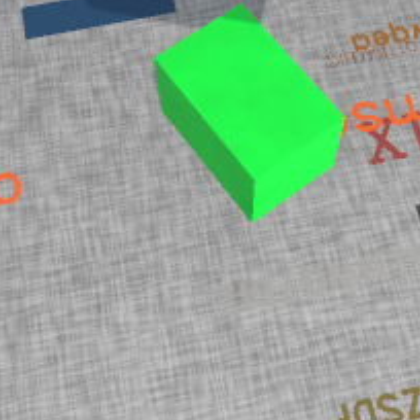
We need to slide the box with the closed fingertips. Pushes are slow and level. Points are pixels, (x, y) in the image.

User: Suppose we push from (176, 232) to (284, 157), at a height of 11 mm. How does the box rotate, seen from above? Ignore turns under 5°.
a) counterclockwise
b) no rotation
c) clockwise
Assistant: a
